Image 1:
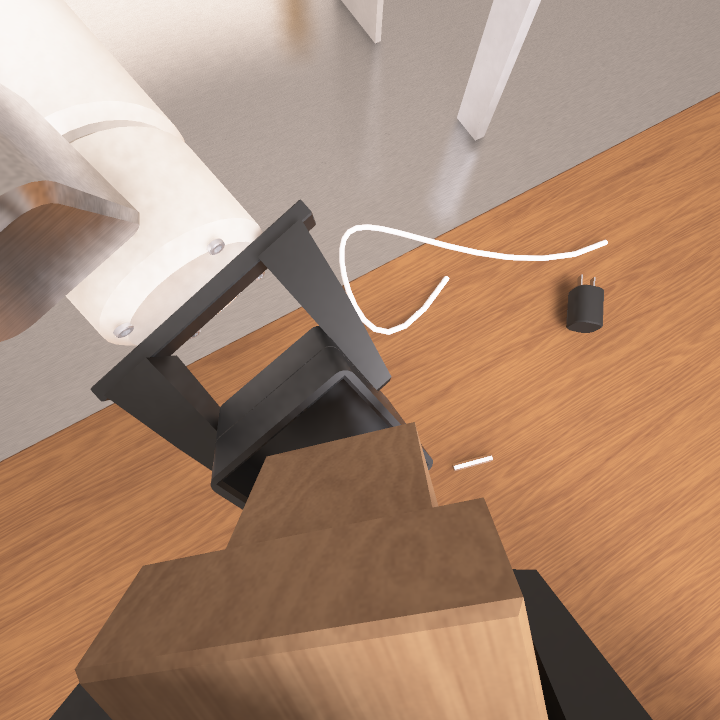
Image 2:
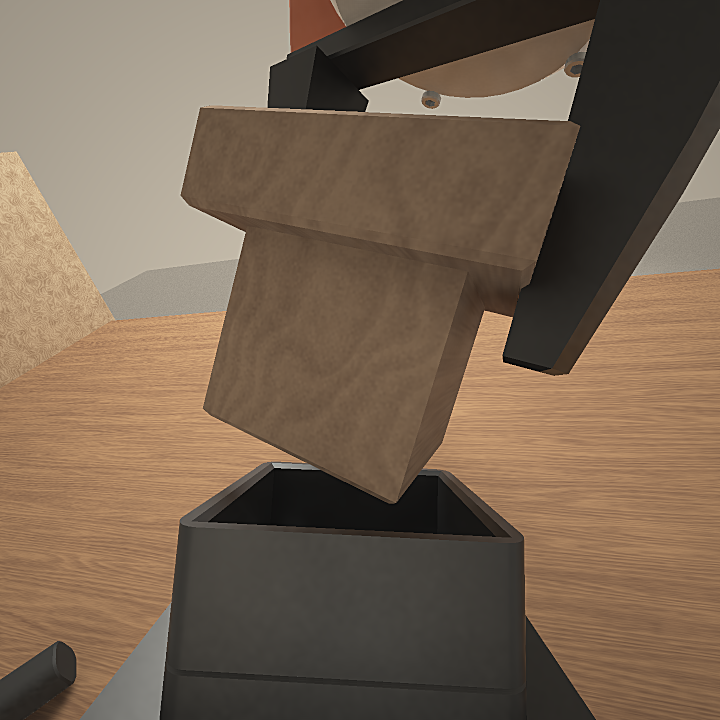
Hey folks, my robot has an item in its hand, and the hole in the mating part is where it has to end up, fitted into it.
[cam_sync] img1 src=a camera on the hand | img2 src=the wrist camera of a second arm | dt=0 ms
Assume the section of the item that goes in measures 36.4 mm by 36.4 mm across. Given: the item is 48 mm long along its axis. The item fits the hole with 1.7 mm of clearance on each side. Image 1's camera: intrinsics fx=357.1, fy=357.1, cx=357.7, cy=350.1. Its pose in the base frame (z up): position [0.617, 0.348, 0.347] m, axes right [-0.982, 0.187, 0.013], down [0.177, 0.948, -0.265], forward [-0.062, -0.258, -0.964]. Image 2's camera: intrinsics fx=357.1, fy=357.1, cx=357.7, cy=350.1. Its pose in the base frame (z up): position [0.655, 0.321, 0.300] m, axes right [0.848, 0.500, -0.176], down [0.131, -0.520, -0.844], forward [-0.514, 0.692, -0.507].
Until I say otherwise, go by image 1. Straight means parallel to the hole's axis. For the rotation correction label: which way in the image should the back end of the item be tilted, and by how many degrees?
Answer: Right, 17.5°
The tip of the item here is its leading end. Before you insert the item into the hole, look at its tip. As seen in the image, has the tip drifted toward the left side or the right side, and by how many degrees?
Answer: The right side, 17.5 degrees
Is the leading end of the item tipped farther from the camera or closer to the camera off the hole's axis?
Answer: farther
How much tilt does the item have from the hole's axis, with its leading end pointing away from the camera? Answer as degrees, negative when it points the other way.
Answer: 6.6
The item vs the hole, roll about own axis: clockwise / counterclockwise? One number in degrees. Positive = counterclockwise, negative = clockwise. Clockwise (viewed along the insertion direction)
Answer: -20.9
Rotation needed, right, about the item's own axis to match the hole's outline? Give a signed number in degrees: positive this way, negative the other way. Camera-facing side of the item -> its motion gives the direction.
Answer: -20.9
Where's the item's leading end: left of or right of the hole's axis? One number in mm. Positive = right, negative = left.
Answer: 4.9
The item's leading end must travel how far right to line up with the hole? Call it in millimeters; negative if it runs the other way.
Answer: -4.9
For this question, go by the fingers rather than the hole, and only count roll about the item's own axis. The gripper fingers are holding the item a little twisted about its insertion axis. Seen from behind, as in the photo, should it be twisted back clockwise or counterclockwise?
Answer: Clockwise
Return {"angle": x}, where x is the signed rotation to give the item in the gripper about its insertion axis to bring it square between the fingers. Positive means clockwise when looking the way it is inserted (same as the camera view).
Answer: {"angle": 17.4}
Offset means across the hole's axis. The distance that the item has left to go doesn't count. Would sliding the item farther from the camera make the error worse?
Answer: Yes
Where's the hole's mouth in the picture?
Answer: (332,473)
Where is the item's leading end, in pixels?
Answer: (360,496)
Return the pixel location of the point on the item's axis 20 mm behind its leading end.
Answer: (357,569)
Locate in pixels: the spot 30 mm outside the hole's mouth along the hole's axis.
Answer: (365,574)
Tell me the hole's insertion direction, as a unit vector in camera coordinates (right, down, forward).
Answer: [-0.28, -0.36, 0.89]
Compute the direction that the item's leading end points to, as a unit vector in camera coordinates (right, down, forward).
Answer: [0.04, -0.35, 0.94]
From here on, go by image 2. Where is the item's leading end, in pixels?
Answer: (337,432)
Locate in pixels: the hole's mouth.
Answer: (354,488)
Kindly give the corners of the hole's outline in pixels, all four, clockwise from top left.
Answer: (202,519), (274,463), (438,471), (501,534)
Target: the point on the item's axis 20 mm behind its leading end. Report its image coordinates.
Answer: (364,337)
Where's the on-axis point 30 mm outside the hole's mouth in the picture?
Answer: (361,331)
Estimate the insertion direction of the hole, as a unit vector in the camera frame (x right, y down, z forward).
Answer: [-0.04, 0.99, -0.13]
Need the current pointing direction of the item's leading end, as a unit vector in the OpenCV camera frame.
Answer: [-0.27, 0.96, 0.10]
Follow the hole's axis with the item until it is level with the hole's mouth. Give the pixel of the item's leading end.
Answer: (335,483)
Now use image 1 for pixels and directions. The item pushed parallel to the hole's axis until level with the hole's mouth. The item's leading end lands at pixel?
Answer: (350,470)
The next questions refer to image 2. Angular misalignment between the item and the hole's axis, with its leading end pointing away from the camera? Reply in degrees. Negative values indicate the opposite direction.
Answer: 13.4
